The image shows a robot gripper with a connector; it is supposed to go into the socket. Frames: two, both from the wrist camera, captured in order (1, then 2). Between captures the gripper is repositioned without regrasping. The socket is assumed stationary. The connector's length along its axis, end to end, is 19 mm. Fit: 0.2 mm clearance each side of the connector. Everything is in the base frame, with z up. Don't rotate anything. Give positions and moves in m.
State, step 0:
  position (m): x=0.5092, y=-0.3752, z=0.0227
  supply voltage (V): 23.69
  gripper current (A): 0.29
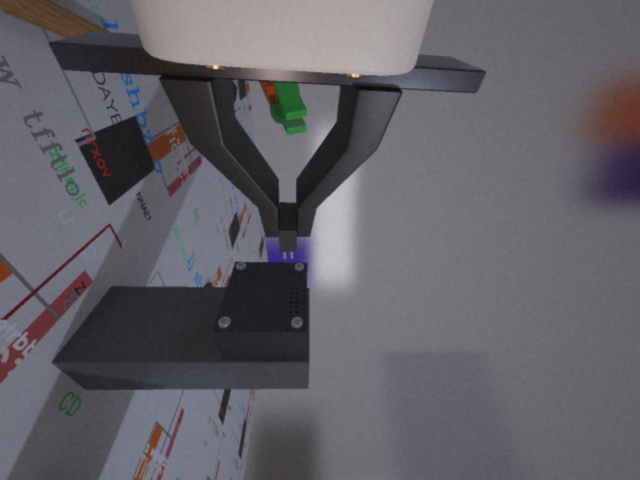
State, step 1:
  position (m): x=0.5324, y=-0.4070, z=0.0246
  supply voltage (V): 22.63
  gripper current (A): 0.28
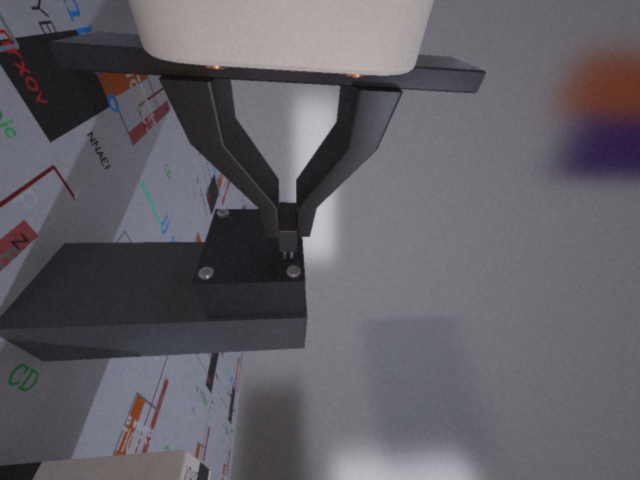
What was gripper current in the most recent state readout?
0.28 A
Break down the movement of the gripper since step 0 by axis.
x=0.0232, y=-0.0318, z=0.0019
